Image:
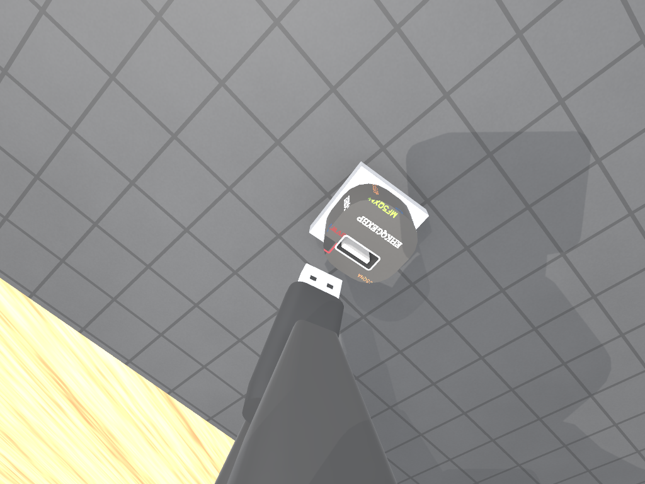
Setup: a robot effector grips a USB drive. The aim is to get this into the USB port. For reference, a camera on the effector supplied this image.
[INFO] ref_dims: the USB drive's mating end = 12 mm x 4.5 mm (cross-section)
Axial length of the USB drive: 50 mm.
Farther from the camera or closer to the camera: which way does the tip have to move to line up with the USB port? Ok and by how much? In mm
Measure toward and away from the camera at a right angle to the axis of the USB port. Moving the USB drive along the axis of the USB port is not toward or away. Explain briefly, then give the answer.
Tip at (321, 276), USB port at (357, 253)
Gap along the axis ≈ 2.3 mm
Pushed straight in, it lands at (322, 272)
Its miss has a component of 21.0 px farther from the camera
Scale that way ≈ 2.89 px/mm
Offset = 21.0 / 2.89 = 7.3 mm
So: 7.3 mm closer

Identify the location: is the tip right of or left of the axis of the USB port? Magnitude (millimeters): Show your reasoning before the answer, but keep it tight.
Tip at (321, 276), USB port at (357, 253)
Gap along the axis ≈ 2.3 mm
Pushed straight in, it lands at (322, 272)
Its miss has a component of 35.0 px left
Scale that way ≈ 3.35 px/mm
Offset = 35.0 / 3.35 = 10.4 mm
So: 10.4 mm left

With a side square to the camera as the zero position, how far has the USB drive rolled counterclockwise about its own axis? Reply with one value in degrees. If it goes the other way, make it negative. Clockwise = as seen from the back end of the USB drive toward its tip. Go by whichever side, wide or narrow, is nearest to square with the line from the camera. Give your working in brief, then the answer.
Across its tip, its midline runs from (303, 268) to (339, 285)
Square to the camera, that would run from (302, 271) to (340, 282)
So it's rolled about 11° clockwise
So: -11

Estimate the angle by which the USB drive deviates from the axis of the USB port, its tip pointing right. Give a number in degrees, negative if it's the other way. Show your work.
Tip at (321, 276)
10 mm back along its center line: (315, 296)
If it were straight, that would be at (319, 296)
The difference has a component of 3.7 px left
At about 3.62 px/mm, that's 3.7 / 3.62 = 1.0 mm
Its back end leans asin(1.0 / 10) = 6° that way, so its tip points right
So: +6

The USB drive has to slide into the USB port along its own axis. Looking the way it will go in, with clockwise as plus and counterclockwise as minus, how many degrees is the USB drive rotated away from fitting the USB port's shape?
-11°
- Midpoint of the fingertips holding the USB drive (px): (300, 355)
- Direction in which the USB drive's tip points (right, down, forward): [0.16, -0.47, 0.87]
